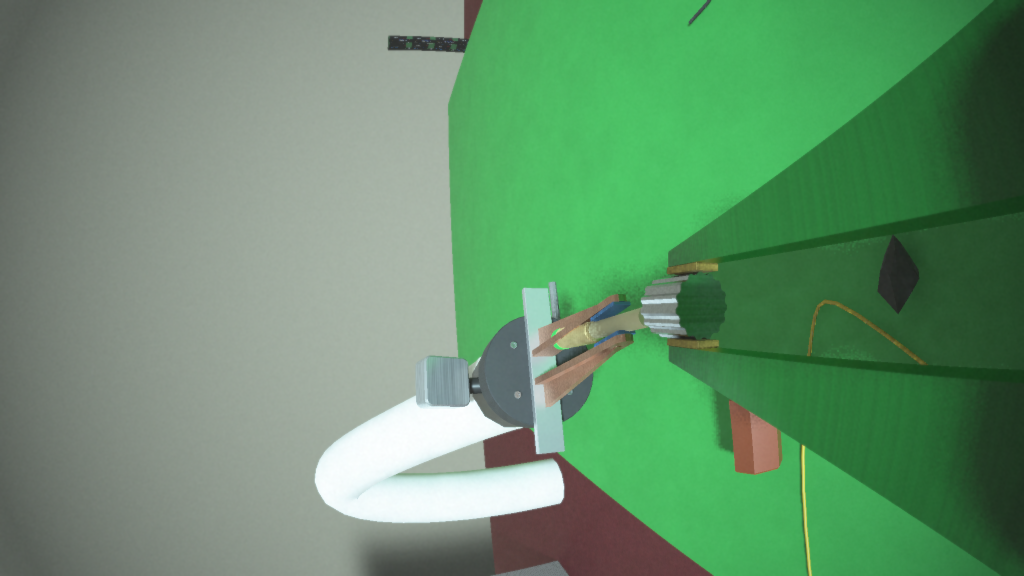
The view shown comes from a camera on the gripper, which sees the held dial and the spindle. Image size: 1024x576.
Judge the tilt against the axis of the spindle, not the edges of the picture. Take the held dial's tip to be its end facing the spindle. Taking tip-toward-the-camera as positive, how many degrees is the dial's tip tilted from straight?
-5 degrees
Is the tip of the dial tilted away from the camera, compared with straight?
Yes
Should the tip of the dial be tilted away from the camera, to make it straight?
No
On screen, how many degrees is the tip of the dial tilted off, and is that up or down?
8°, up
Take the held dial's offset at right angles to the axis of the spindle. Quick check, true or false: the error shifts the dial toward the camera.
True
